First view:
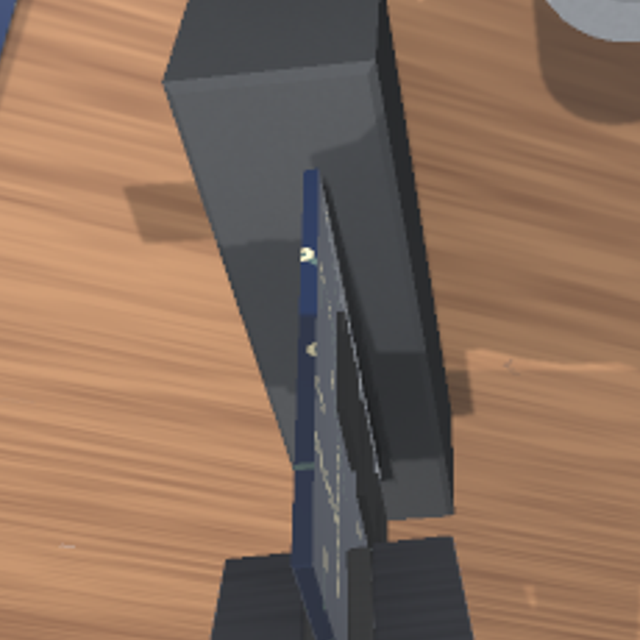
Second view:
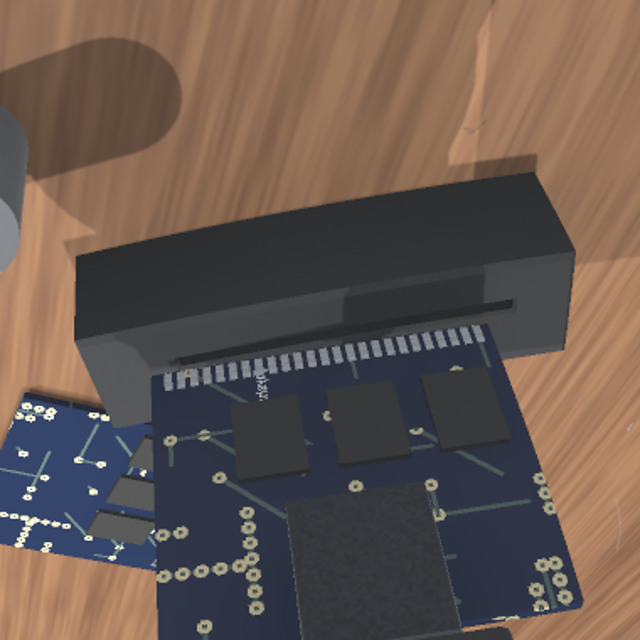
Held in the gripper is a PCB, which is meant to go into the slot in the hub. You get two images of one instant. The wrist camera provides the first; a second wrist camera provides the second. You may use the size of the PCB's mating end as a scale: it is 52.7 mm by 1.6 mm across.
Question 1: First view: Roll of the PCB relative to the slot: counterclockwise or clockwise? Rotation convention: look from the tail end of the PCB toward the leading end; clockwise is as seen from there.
Clockwise
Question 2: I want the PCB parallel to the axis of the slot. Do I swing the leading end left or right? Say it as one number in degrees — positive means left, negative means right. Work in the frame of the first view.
-3
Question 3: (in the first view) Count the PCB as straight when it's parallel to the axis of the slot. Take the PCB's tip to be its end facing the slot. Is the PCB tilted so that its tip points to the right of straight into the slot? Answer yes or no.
no
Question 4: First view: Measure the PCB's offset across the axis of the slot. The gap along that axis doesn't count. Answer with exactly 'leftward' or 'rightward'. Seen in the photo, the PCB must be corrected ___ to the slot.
rightward
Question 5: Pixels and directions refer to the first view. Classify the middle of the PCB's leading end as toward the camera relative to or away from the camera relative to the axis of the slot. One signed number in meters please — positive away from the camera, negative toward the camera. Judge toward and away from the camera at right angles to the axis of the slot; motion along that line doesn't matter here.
-0.0046
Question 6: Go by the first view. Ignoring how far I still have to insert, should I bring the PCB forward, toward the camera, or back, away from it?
I should bring it back.
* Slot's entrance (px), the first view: (356, 357)
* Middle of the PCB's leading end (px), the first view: (347, 343)
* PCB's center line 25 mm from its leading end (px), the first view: (349, 507)
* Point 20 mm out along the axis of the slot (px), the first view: (349, 481)
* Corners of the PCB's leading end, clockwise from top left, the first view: (305, 174), (320, 172), (379, 472), (368, 473)
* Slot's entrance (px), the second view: (348, 333)
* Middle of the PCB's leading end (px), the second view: (320, 350)
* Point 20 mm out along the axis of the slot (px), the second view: (371, 434)
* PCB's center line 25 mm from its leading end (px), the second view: (346, 477)
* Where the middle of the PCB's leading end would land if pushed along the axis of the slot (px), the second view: (318, 339)
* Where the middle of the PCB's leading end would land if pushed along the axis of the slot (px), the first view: (348, 330)
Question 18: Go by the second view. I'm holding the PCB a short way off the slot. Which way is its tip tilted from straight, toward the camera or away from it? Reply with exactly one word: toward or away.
away
